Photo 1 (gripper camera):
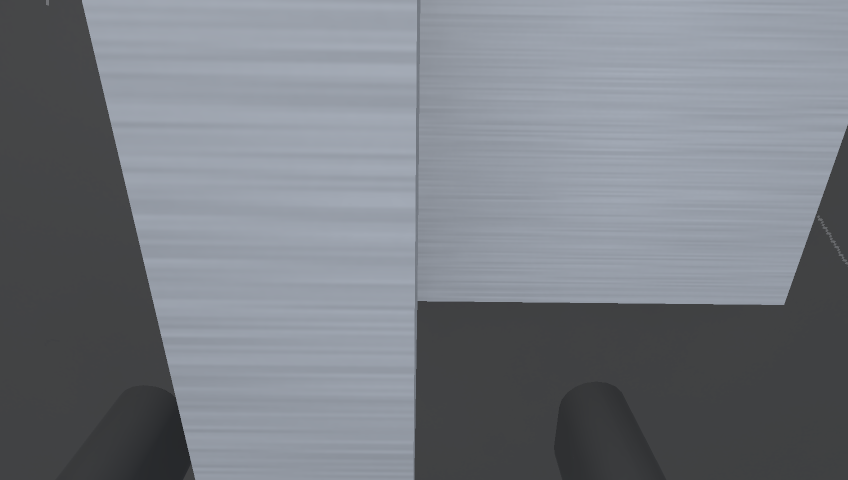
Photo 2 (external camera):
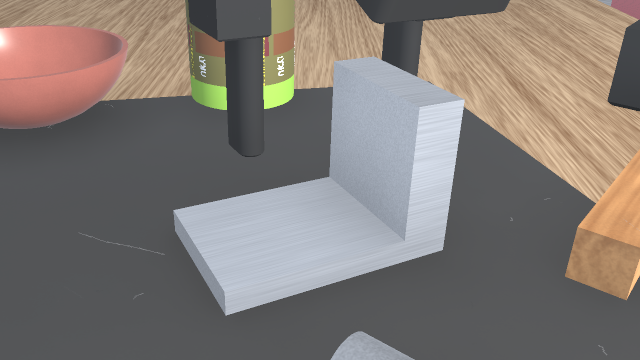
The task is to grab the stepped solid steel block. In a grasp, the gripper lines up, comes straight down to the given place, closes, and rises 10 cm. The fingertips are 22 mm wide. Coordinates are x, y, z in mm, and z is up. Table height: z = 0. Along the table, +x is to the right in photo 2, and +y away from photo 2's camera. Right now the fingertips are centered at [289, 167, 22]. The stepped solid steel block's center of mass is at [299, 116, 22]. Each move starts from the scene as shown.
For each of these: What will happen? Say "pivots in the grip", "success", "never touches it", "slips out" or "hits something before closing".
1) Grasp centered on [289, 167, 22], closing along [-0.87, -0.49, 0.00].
never touches it
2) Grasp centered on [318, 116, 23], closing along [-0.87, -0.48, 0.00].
success
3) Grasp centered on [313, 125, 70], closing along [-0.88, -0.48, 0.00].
never touches it
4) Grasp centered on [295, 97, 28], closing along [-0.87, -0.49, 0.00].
hits something before closing
